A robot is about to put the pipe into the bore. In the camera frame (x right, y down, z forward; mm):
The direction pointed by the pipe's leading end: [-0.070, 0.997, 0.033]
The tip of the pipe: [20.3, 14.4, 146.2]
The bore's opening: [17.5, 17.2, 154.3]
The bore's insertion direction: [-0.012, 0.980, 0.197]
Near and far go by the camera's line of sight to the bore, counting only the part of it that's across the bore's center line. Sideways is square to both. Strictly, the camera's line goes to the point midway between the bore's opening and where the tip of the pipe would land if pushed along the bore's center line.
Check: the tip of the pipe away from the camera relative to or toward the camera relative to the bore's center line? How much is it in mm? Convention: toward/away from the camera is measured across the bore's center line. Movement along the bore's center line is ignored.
toward, 6.9 mm
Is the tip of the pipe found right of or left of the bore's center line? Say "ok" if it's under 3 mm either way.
right
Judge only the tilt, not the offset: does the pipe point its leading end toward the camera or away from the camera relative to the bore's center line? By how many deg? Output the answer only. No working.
toward, 10°
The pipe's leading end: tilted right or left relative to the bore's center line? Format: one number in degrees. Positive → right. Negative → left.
-2
